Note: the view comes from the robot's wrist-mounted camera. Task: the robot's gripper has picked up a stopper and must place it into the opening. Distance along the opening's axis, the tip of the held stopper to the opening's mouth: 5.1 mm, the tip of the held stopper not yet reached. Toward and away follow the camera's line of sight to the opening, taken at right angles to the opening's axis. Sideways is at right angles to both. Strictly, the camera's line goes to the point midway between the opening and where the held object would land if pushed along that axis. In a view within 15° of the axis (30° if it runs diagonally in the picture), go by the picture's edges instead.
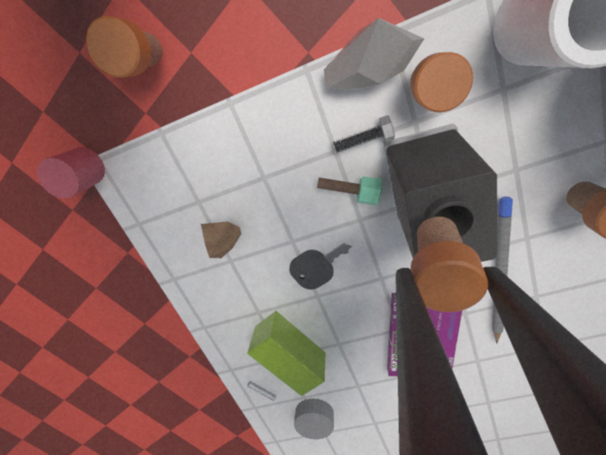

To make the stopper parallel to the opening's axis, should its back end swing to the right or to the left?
Right

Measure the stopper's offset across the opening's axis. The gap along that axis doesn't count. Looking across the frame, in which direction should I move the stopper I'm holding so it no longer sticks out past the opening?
To the right.

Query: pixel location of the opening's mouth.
[451, 223]

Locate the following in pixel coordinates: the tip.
[436, 232]

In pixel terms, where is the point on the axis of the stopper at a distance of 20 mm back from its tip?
[443, 261]

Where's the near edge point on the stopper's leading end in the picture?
[429, 218]

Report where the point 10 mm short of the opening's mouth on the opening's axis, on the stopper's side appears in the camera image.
[458, 236]

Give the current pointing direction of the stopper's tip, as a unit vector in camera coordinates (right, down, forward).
[0.17, -0.57, 0.81]

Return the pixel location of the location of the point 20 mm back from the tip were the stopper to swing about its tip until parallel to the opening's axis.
[450, 262]

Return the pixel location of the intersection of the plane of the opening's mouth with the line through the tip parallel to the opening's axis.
[433, 226]
